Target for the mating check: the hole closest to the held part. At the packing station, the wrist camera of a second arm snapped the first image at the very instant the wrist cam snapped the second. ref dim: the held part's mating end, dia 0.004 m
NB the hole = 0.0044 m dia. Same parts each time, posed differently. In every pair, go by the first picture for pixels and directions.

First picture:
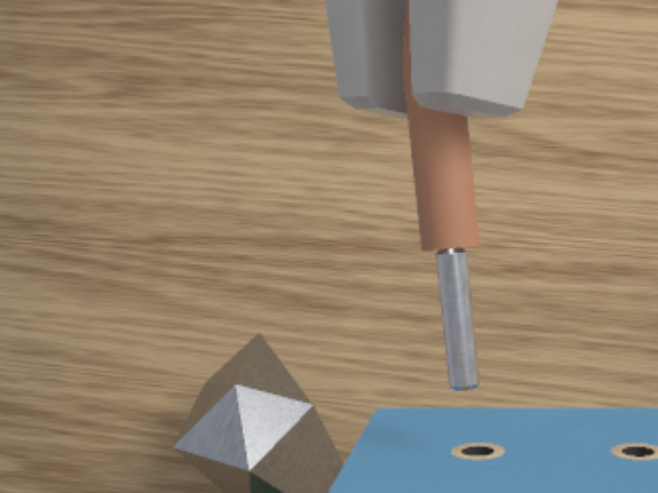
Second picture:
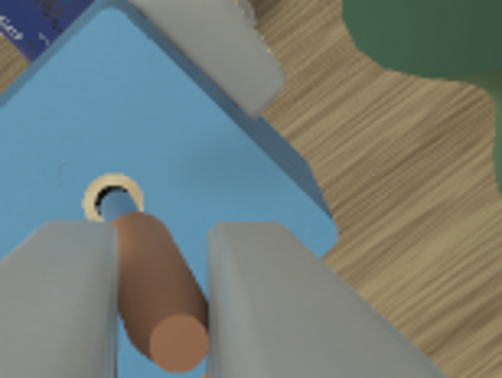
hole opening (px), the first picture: [477, 451]

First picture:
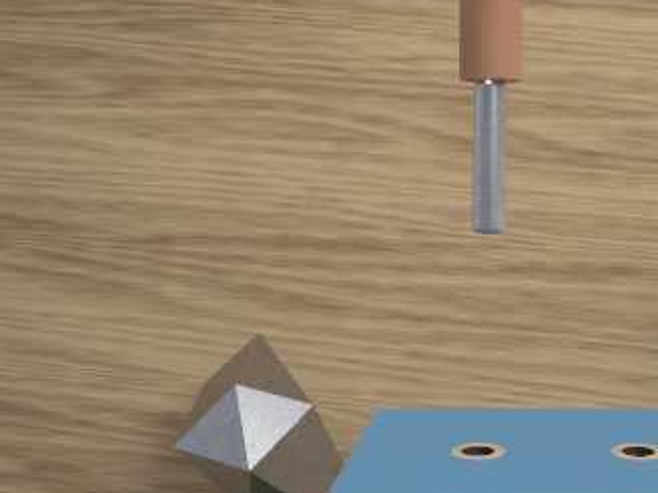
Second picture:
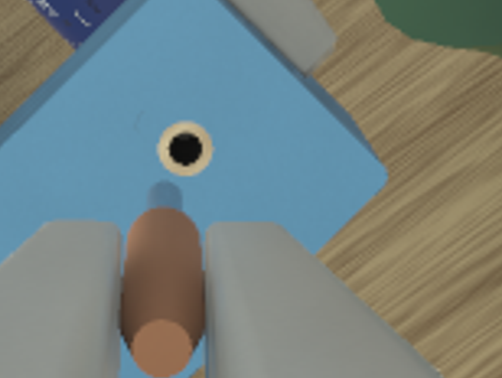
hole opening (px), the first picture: [477, 451]

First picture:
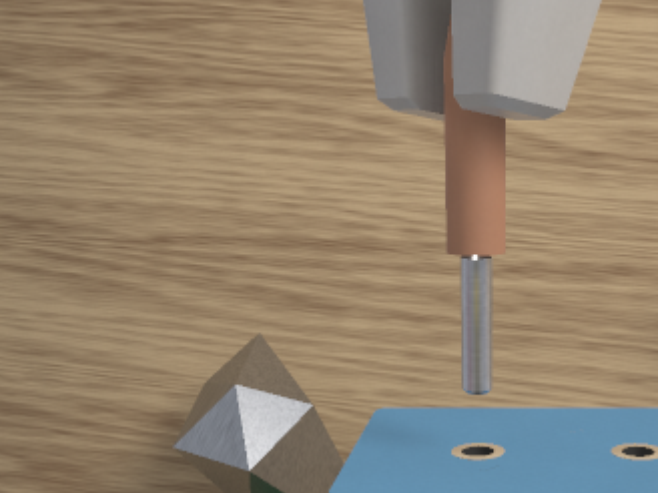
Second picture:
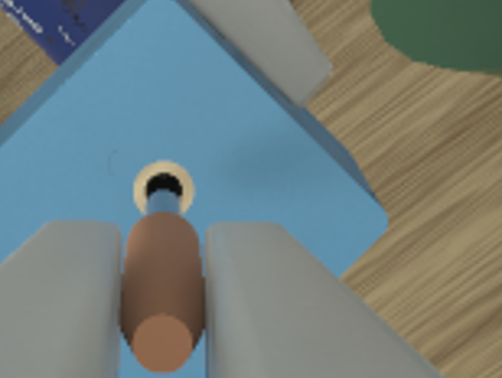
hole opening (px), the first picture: [477, 451]

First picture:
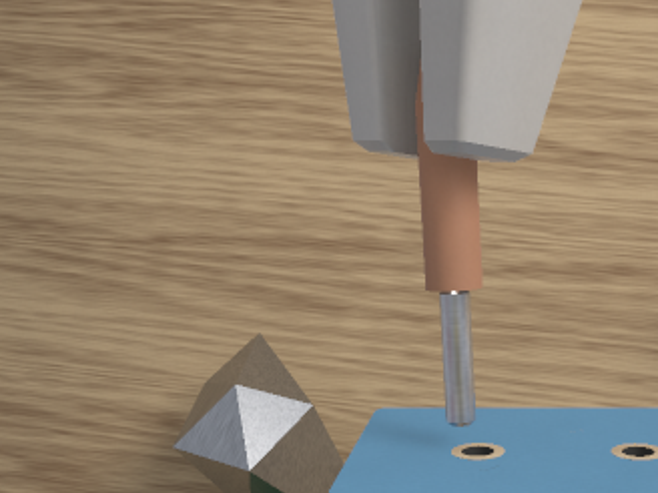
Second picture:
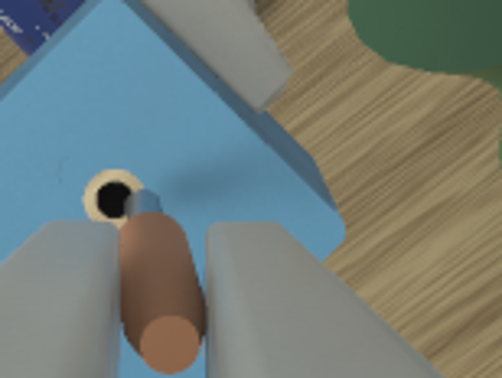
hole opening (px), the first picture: [477, 451]

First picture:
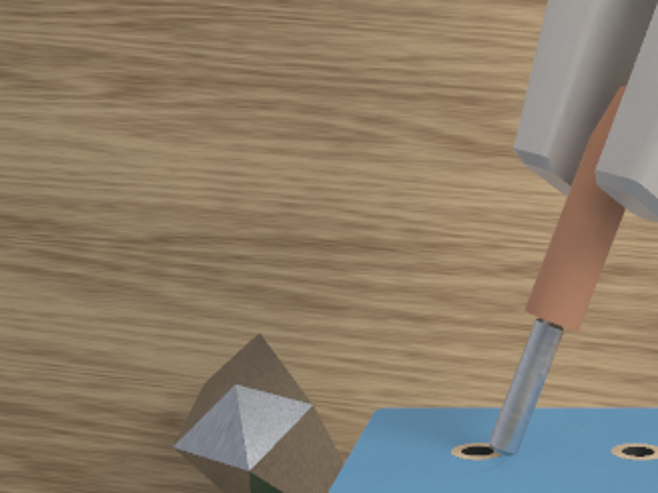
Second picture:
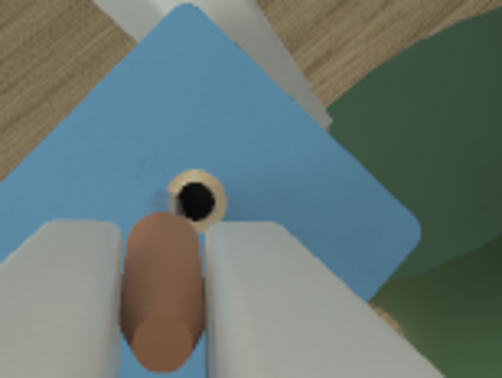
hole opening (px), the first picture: [477, 451]
